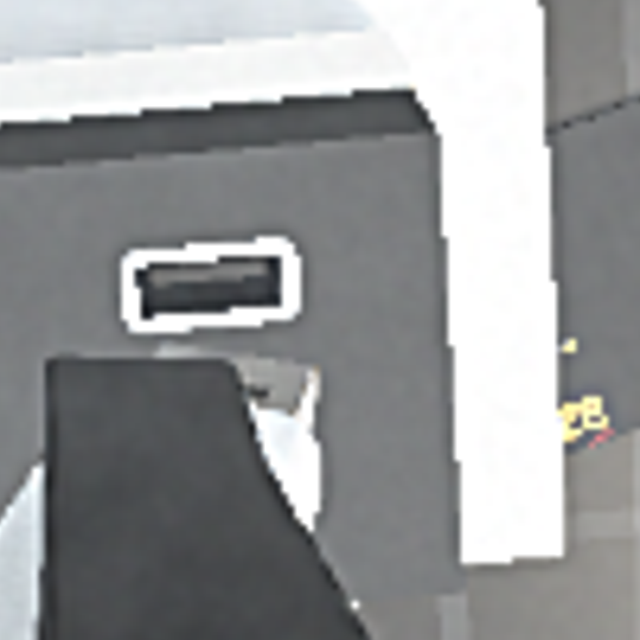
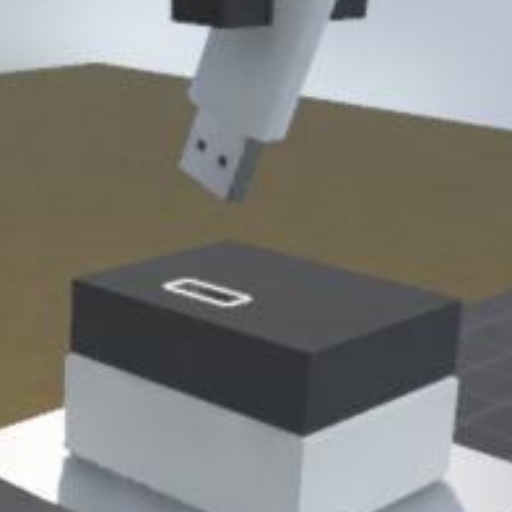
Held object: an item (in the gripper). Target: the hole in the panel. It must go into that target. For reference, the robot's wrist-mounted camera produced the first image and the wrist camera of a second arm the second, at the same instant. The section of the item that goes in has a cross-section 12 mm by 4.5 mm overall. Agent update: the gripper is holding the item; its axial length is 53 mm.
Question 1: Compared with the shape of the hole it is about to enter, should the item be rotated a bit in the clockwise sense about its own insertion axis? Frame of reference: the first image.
No
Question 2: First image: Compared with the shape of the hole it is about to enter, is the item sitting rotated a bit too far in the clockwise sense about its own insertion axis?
Yes
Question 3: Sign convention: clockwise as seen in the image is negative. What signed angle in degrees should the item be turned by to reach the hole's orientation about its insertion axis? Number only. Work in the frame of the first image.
7
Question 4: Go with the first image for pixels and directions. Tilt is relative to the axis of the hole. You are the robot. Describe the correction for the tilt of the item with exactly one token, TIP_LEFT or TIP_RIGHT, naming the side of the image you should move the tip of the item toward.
TIP_LEFT
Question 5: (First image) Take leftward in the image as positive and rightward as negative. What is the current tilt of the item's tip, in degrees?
-19°
